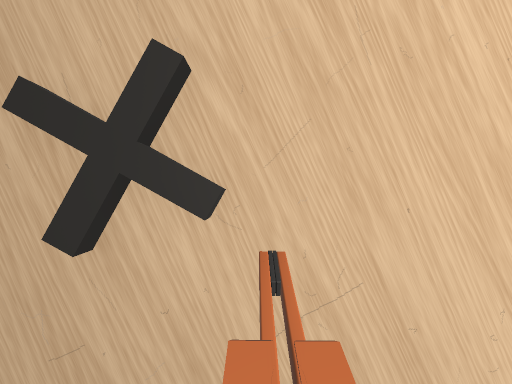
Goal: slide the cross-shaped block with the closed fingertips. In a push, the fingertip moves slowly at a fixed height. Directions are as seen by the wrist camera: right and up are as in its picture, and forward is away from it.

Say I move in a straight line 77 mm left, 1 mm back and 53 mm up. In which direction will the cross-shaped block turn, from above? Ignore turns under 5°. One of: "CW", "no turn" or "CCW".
no turn
